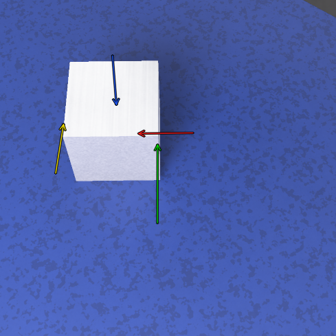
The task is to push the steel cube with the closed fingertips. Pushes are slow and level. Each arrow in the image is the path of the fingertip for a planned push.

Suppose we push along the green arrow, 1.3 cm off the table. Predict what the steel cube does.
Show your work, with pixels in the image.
The push goes from [157, 223] to [157, 144].
In the image, it goes mostly up.
The center of mass is at [116, 122]. Projected to the push's height, it's at [117, 132].
The push's line passes right of the center of mass.
Pushing up, right of the center of mass, turns it counterclockwise.
Answer: It slides, and turns counterclockwise by about 30° (seen from above).
